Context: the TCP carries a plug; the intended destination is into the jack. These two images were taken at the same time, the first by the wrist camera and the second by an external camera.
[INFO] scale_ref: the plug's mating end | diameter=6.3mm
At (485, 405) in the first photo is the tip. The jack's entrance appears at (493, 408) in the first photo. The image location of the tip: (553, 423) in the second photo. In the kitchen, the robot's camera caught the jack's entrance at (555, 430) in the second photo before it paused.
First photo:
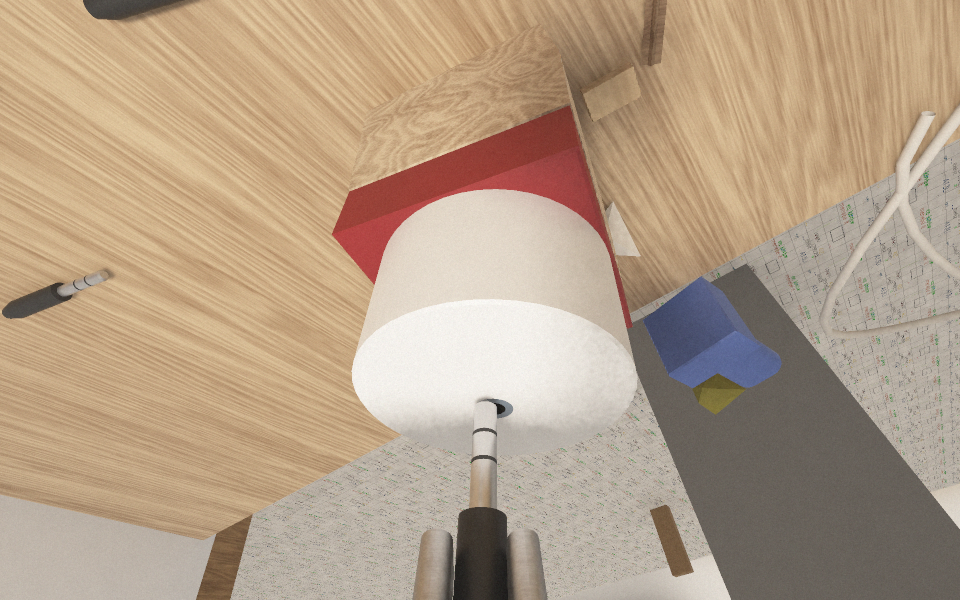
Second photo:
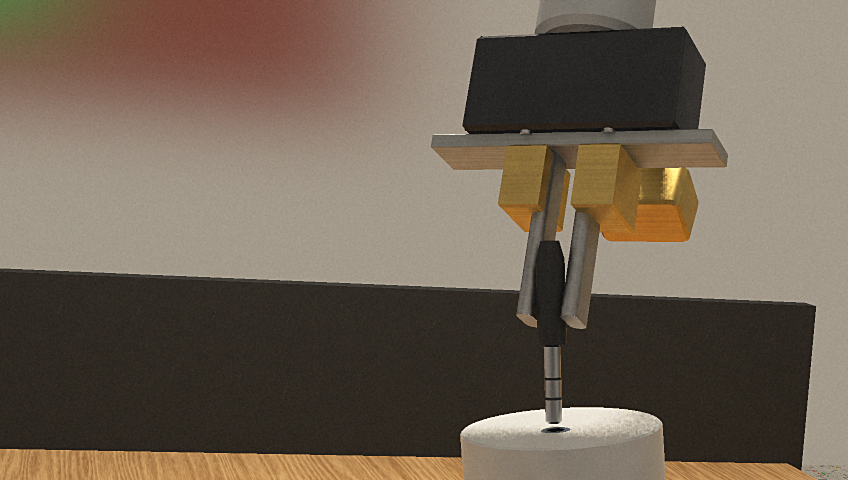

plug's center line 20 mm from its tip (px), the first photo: (483, 475)
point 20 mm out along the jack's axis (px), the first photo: (492, 479)
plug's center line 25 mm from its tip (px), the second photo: (552, 357)
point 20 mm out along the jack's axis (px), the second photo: (552, 377)
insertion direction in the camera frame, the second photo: [0.07, 0.99, 0.09]
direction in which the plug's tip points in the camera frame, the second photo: [0.02, 1.00, 0.01]
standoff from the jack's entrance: 2 mm
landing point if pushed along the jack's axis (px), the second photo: (554, 427)
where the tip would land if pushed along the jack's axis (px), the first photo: (485, 400)
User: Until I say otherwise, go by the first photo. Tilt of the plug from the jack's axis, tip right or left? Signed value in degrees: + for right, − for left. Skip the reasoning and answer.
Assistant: -1
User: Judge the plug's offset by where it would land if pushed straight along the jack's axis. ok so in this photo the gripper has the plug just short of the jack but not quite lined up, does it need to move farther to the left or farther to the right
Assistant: farther to the right
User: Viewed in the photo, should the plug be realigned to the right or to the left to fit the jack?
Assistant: Right
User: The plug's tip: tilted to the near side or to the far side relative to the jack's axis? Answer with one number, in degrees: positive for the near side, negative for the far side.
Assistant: -5
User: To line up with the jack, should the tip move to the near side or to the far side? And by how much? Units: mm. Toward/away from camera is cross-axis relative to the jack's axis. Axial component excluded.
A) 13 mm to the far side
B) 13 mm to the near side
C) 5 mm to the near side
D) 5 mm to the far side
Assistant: D
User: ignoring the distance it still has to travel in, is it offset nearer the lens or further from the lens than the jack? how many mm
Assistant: nearer the lens, 5 mm
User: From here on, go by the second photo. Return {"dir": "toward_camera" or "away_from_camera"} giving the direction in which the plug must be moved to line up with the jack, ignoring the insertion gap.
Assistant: {"dir": "toward_camera"}
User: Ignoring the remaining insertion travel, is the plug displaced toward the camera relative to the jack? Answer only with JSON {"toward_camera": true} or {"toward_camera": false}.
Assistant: {"toward_camera": false}
